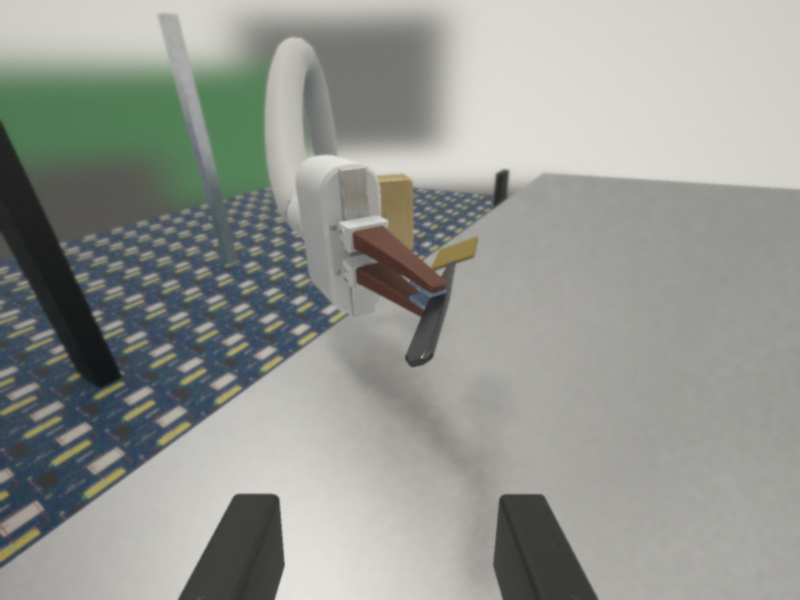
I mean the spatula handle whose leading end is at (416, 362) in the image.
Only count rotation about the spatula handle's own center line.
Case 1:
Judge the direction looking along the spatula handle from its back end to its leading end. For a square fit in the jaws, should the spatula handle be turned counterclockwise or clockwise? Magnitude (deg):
counterclockwise, 24°

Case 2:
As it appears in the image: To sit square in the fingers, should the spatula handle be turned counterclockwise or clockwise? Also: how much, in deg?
clockwise, 24°

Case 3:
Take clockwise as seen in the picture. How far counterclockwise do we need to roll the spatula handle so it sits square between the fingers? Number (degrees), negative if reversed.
-24

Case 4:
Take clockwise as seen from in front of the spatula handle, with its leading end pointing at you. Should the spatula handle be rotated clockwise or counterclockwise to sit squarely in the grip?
clockwise
